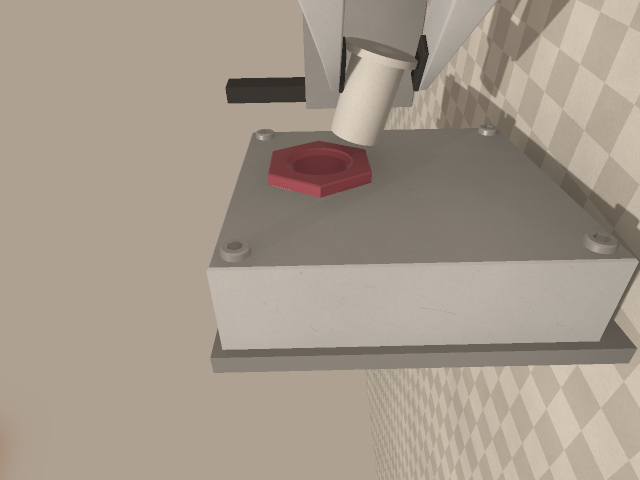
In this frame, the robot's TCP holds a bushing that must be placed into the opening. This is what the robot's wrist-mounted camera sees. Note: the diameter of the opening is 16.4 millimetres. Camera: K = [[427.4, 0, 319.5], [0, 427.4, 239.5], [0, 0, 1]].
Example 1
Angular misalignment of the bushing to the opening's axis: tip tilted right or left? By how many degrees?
15 deg left
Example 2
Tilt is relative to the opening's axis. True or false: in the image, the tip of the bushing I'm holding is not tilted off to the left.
False
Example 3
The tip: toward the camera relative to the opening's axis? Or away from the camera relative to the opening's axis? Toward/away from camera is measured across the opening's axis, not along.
Away
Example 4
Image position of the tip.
[355, 134]
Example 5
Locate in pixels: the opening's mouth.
[319, 160]
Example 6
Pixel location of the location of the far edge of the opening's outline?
[320, 150]
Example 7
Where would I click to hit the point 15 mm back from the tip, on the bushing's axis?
[370, 86]
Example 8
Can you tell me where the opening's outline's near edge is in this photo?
[318, 172]
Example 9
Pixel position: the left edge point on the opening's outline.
[291, 160]
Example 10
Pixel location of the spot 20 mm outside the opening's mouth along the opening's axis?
[318, 91]
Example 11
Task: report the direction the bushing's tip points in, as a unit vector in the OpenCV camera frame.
[-0.25, 0.80, 0.54]
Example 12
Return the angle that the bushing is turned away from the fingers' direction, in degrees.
35
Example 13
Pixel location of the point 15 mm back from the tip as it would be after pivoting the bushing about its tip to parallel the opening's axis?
[356, 84]
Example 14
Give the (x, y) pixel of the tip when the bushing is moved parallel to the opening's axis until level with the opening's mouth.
[354, 146]
